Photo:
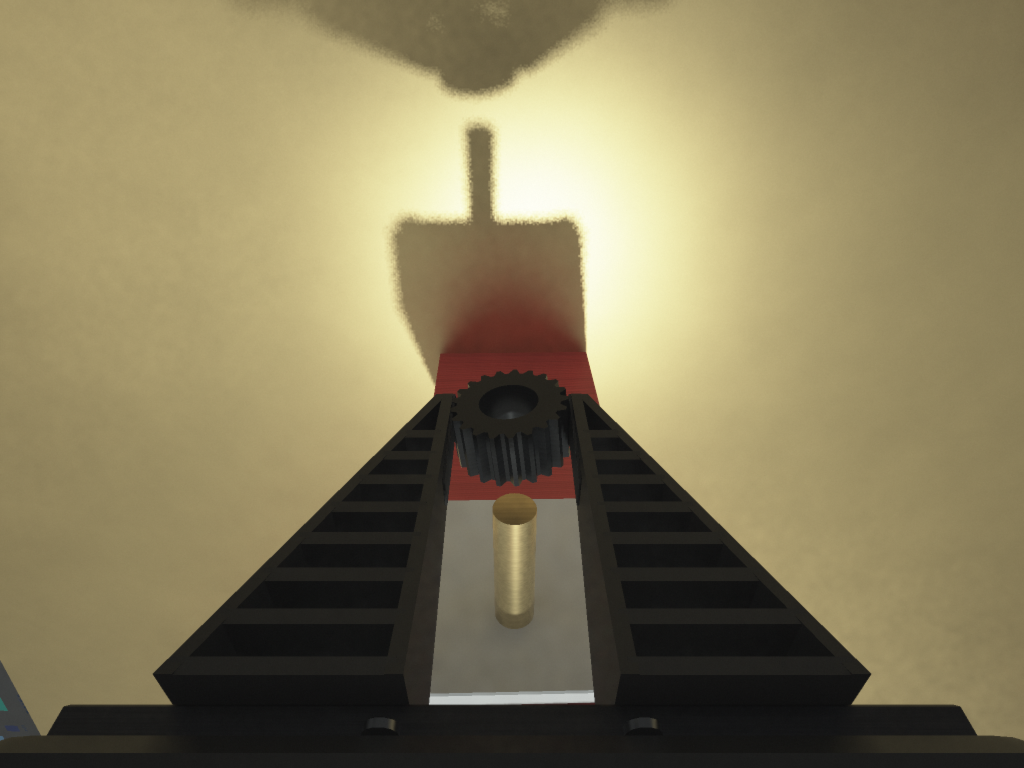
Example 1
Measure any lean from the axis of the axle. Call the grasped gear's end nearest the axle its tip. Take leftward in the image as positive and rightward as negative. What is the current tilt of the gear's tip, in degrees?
-5.7°
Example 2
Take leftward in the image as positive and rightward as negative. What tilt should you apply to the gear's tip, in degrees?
5.7°
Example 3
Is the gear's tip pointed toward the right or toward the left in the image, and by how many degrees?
Toward the right, 5.7°
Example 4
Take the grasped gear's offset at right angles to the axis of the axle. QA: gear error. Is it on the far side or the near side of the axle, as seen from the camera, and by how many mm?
Far side, 3.3 mm
